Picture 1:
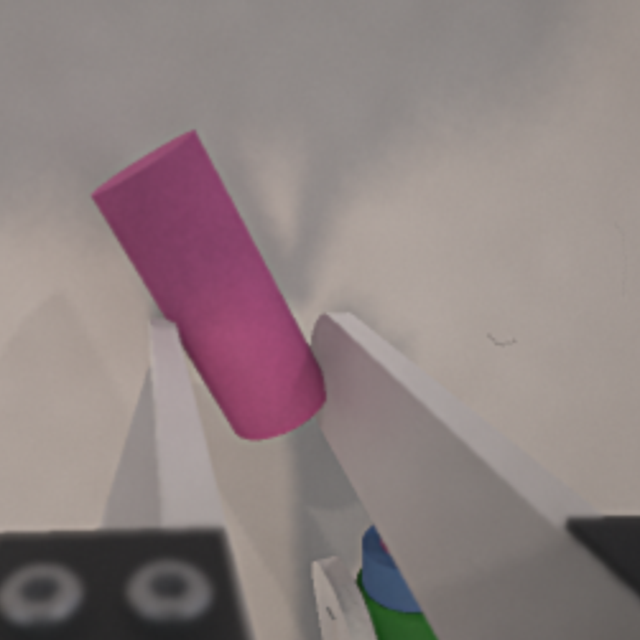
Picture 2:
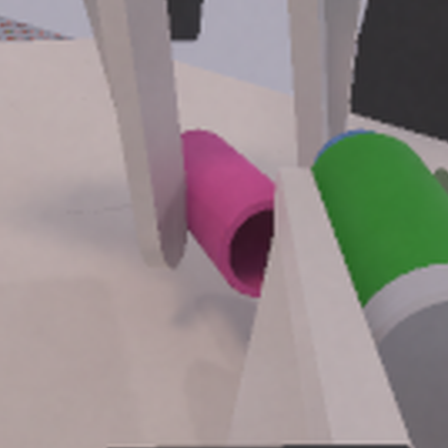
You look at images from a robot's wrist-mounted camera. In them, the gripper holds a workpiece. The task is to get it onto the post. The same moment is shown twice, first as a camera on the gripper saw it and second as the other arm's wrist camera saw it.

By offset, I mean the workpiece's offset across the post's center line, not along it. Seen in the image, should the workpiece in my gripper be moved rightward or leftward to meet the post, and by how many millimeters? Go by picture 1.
Rightward, 16.0 mm
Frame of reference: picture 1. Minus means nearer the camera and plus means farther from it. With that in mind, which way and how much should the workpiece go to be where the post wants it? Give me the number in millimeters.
-15.1 mm
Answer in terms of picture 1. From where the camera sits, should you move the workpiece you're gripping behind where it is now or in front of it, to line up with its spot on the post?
In front
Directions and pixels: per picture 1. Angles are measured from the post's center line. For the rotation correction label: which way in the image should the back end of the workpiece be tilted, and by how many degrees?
Right, 16°
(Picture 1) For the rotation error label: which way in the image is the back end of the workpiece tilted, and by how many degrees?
Left, 16°
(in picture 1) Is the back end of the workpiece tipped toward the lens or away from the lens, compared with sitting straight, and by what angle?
Toward the lens, 5°
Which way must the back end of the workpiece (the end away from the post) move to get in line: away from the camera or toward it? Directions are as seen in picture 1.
Away from the camera
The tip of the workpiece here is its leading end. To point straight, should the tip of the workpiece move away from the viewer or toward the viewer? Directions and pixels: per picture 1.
toward
